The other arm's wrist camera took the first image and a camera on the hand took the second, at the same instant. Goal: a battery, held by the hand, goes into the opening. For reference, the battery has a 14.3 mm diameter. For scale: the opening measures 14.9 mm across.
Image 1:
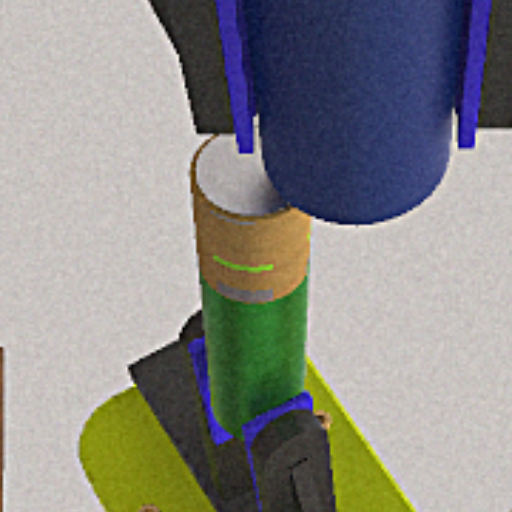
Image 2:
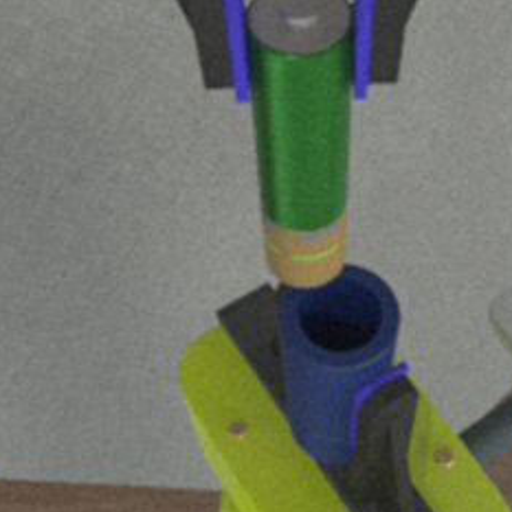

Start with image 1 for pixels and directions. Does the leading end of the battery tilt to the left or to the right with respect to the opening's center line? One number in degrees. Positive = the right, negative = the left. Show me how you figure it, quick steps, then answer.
Leading end at (251, 170)
50 mm back along its center line: (257, 403)
If it were straight, that would be at (281, 389)
The difference has a component of 24.8 px to the left
At about 6.46 px/mm, that's 24.8 / 6.46 = 3.8 mm
Its rear end leans asin(3.8 / 50) = 4° that way, so its leading end points to the right
Answer: 4
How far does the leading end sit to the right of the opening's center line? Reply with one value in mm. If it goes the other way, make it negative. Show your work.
Leading end at (251, 170), opening at (355, 149)
Gap along the axis ≈ 2.7 mm
Pushed straight in, it lands at (249, 154)
Its miss has a component of 106.8 px to the left
Scale that way ≈ 8.81 px/mm
Offset = 106.8 / 8.81 = 12.1 mm
Answer: -12.1
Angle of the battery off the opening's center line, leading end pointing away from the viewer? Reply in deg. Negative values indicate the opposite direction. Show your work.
Leading end at (251, 170)
50 mm back along its center line: (257, 403)
If it were straight, that would be at (281, 389)
The difference has a component of 12.4 px toward the viewer
At about 5.69 px/mm, that's 12.4 / 5.69 = 2.2 mm
Its rear end leans asin(2.2 / 50) = 3° that way, so its leading end points away from the viewer
Answer: 3
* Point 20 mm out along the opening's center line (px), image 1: (357, 256)
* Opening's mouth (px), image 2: (340, 314)
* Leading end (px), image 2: (305, 254)
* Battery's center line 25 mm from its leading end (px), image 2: (302, 155)
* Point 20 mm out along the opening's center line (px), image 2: (342, 253)
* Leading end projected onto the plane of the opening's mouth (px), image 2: (305, 263)
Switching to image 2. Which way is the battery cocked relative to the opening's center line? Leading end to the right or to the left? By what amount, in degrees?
0°
